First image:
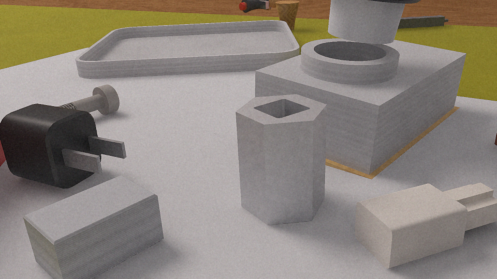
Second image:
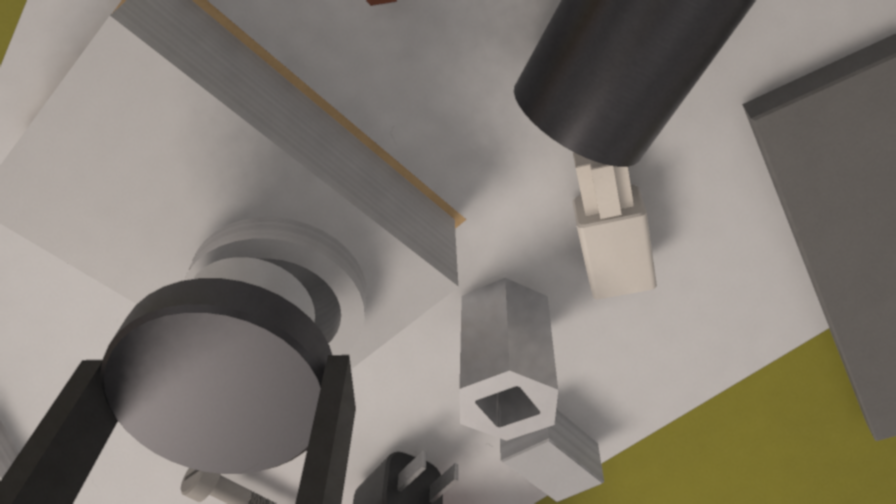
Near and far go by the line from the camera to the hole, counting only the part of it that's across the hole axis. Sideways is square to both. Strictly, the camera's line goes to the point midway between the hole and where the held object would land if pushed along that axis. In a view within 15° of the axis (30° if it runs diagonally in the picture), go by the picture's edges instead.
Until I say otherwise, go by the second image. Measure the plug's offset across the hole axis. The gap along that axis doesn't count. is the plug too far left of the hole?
yes
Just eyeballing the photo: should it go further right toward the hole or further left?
It should go further right.
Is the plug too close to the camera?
Yes.
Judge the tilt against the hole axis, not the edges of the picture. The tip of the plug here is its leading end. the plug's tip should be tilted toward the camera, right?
yes
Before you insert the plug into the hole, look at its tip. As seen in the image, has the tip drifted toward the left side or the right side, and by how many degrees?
The right side, 3 degrees
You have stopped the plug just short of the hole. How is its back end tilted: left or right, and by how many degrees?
Left, 3°
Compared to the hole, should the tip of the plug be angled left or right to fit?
Left.
